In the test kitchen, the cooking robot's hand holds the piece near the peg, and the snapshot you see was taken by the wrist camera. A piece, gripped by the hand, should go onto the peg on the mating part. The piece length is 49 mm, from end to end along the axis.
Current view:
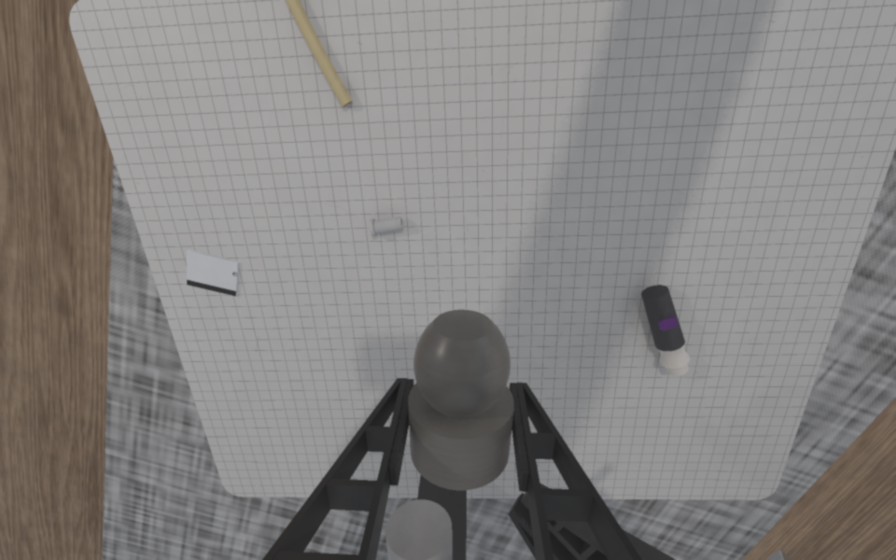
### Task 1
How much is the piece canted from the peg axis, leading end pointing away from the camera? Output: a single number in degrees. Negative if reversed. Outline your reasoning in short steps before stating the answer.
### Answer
Leading end at (459, 447)
30 mm back along its center line: (461, 376)
If it were straight, that would be at (459, 374)
The difference has a component of 2.7 px nearer to the camera
At about 1.9 px/mm, that's 2.7 / 1.9 = 1.4 mm
Its back end leans asin(1.4 / 30) = 3° that way, so its leading end points further from the camera
Answer: 3
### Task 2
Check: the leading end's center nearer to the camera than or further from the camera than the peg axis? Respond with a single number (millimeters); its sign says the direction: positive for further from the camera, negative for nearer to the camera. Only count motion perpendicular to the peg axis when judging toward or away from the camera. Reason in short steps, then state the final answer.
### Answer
Leading end at (459, 447), peg at (418, 528)
Gap along the axis ≈ 31.2 mm
Pushed straight on, it lands at (459, 512)
Its miss has a component of 13.2 px further from the camera
Scale that way ≈ 2.5 px/mm
Offset = 13.2 / 2.5 = 5.3 mm
Answer: 5.3
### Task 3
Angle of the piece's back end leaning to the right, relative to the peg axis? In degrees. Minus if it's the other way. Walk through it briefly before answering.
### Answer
Leading end at (459, 447)
30 mm back along its center line: (461, 376)
If it were straight, that would be at (459, 374)
The difference has a component of 1.6 px to the right
At about 3.19 px/mm, that's 1.6 / 3.19 = 0.5 mm
Its back end leans asin(0.5 / 30) = 1° that way, so its leading end points to the left
Answer: 1
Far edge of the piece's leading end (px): (456, 412)
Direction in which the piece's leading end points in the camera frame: [-0.01, 0.91, 0.42]
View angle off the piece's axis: 43°
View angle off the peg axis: 37°
